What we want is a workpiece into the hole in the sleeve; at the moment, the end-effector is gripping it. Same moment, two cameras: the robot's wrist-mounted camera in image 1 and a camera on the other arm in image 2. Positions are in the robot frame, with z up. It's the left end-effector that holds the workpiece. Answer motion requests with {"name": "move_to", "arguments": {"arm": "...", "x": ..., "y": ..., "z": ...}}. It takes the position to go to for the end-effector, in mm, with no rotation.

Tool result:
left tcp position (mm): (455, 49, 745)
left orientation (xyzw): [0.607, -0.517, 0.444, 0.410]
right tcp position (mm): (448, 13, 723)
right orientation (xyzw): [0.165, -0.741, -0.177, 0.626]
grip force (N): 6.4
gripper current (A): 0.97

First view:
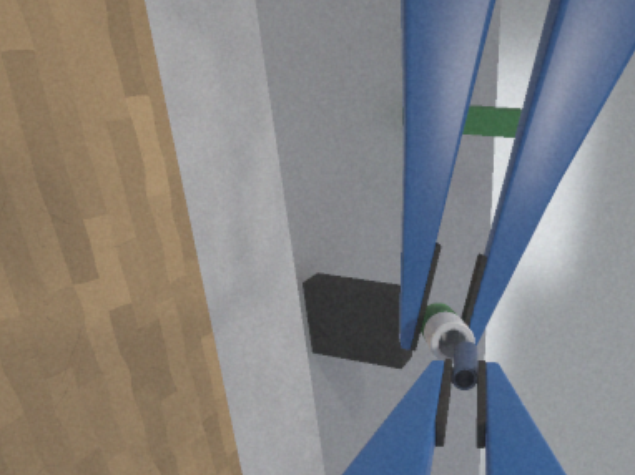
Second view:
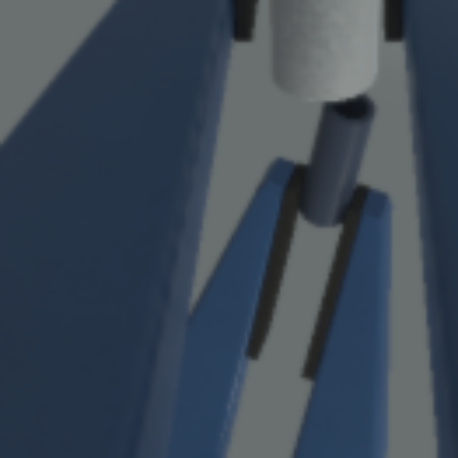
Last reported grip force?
6.4 N
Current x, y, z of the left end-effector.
(455, 49, 745)
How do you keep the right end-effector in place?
{"name": "move_to", "arguments": {"arm": "right", "x": 448, "y": 13, "z": 723}}
